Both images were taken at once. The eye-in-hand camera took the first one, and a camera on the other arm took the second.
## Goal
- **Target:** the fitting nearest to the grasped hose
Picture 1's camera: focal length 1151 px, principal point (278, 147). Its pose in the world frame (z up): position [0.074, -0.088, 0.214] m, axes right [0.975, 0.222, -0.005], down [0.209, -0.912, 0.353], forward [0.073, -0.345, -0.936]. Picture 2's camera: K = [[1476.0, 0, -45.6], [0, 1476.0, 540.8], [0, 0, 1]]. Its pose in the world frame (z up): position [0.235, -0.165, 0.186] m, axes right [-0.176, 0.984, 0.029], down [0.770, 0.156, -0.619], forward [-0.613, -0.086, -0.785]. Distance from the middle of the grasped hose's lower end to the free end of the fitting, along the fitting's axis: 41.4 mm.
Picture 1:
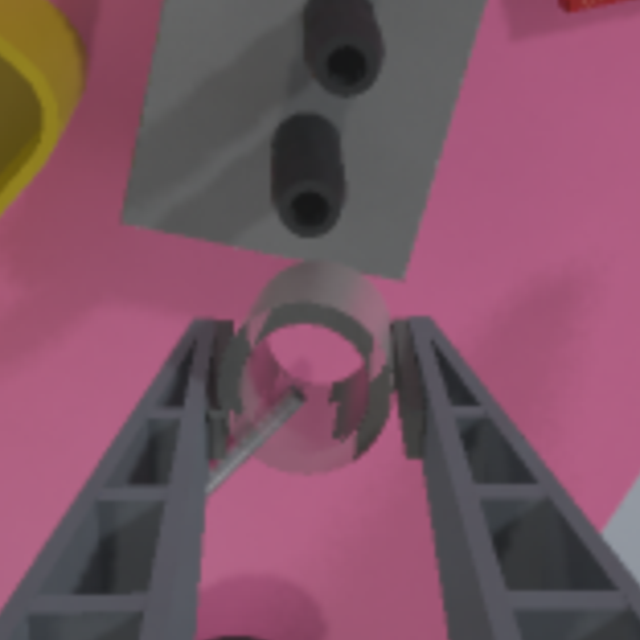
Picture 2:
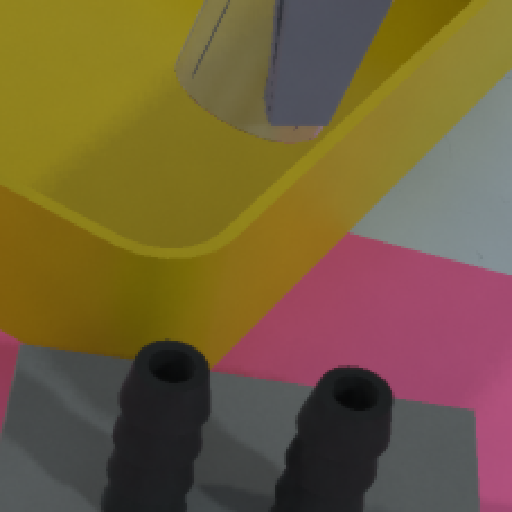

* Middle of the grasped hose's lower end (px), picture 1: (319, 331)
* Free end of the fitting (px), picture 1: (309, 209)
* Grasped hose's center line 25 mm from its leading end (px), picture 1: (305, 387)
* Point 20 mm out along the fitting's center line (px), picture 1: (312, 267)
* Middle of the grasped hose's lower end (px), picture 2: (247, 97)
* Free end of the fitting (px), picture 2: (171, 366)
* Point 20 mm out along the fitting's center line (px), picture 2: (195, 247)
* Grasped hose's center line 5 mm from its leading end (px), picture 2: (268, 56)
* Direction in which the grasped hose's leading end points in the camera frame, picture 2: [-0.31, 0.66, 0.68]
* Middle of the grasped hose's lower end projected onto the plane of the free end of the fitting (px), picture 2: (188, 368)
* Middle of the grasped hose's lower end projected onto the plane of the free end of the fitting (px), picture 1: (312, 196)
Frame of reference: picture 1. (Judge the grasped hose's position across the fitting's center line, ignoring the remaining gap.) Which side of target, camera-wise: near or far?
Near.
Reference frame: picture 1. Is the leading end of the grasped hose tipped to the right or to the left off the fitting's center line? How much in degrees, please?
Right, 4°
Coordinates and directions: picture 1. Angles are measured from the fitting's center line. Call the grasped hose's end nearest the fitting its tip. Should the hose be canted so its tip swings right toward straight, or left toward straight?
Left
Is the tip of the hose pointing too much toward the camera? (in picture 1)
No
